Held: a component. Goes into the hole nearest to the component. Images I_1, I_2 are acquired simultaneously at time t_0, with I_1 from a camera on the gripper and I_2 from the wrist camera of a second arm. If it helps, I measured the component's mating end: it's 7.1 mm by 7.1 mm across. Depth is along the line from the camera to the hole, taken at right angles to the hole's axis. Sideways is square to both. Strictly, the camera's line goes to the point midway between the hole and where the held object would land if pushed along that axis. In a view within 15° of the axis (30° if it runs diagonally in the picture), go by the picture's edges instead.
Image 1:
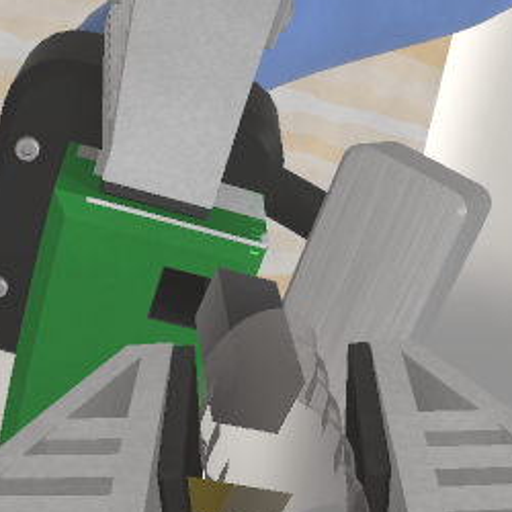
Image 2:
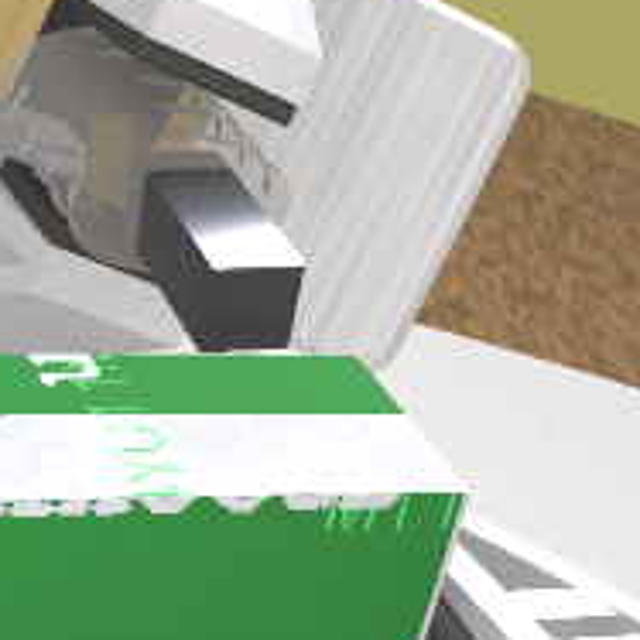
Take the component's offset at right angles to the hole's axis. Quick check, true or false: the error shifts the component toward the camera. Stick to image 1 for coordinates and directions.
True

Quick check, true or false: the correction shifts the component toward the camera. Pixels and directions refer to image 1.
False

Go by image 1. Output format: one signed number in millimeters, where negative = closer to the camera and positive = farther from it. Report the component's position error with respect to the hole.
-9.4

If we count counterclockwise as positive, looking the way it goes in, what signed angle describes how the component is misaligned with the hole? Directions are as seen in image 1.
-3.5°

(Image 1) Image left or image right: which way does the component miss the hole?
Image right

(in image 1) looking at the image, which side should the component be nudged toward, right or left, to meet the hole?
left

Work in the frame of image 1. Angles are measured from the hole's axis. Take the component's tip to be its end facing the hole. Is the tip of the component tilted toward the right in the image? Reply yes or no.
no

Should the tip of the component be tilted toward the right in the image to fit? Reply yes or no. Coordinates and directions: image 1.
yes

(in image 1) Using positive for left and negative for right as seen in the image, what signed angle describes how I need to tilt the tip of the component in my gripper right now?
-5.7°

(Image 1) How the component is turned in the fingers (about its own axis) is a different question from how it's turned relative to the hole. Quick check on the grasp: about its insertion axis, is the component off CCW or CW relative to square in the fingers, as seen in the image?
CW

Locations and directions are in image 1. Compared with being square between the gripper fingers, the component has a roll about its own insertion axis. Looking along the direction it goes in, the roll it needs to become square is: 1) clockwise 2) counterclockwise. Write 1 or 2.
2

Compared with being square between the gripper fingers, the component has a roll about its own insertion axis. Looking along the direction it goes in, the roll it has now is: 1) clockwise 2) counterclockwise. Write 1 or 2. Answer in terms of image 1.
1

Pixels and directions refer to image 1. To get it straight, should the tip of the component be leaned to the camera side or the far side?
Lean it 3.6° to the far side.

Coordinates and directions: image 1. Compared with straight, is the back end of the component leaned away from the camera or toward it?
Away from the camera

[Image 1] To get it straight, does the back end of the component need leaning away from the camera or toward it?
Toward the camera
